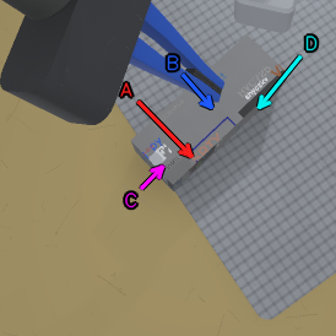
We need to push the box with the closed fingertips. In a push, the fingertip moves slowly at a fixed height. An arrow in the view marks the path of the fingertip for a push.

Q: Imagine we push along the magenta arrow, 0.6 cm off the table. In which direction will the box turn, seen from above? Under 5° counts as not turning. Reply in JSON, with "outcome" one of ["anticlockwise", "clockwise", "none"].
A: {"outcome": "none"}
